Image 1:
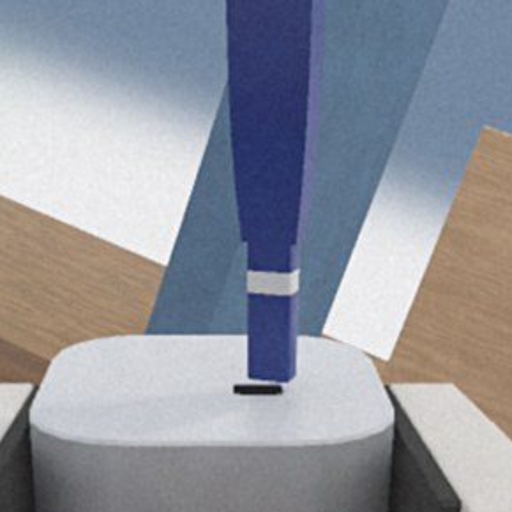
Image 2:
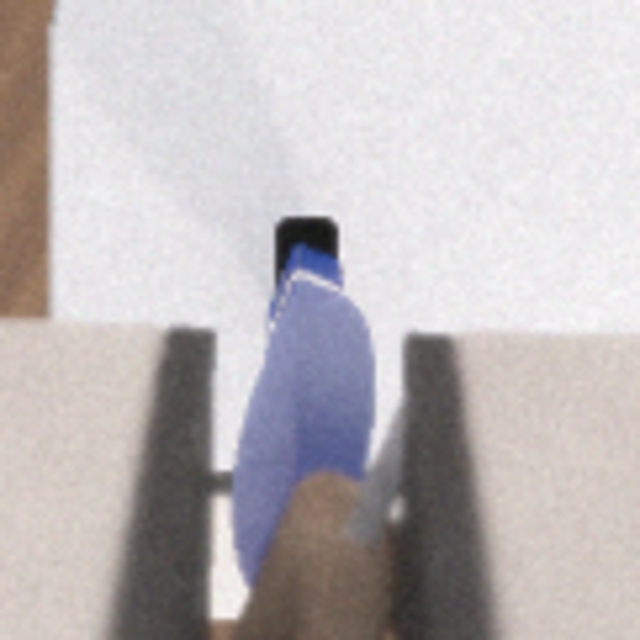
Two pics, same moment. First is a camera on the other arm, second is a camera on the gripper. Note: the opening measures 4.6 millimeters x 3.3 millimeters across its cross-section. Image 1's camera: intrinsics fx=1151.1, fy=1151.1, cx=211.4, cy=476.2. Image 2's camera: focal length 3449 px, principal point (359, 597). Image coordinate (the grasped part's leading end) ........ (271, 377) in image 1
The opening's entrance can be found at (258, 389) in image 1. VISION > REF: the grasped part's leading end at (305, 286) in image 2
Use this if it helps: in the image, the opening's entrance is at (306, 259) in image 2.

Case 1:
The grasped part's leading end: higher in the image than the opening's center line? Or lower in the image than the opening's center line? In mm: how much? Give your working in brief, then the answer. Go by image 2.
Tip at (305, 286), opening at (306, 259)
Gap along the axis ≈ 1.1 mm
Pushed straight in, it lands at (305, 282)
Its miss has a component of 22.9 px down in the image
Scale that way ≈ 18.63 px/mm
Offset = 22.9 / 18.63 = 1.2 mm
=> 1.2 mm lower
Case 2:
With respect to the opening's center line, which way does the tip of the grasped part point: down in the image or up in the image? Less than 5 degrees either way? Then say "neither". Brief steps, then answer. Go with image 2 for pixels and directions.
Tip at (305, 286)
50 mm back along its center line: (302, 520)
If it were straight, that would be at (298, 530)
The difference has a component of 10.1 px up in the image
At about 24.94 px/mm, that's 10.1 / 24.94 = 0.4 mm
Its tail end leans asin(0.4 / 50) = 0° that way
=> neither
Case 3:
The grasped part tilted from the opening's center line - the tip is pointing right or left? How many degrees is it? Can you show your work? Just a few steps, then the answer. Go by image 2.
Tip at (305, 286)
50 mm back along its center line: (302, 520)
If it were straight, that would be at (298, 530)
The difference has a component of 4.7 px right
At about 25.79 px/mm, that's 4.7 / 25.79 = 0.2 mm
Its tail end leans asin(0.2 / 50) = 0° that way
=> 0 degrees
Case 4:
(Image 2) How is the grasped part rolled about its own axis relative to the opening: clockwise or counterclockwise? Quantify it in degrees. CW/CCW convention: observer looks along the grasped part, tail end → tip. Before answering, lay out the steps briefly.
Across its tip, its midline runs from (280, 276) to (329, 297)
Matched to the opening, that would run from (278, 286) to (331, 287)
So it's rolled about 22° clockwise
=> 22 degrees clockwise
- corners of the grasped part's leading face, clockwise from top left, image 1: (245, 379), (256, 371), (297, 375), (288, 384)
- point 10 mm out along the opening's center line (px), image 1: (259, 280)
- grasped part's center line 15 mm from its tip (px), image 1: (273, 209)
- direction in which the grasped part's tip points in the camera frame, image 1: [0.01, 0.93, 0.38]
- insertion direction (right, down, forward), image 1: [0.00, 0.93, 0.38]
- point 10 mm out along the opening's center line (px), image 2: (305, 296)
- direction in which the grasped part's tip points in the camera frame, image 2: [-0.01, -0.27, 0.96]
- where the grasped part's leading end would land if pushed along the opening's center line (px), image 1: (271, 389)
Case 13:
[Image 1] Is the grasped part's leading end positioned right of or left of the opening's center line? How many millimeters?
1.2 mm right
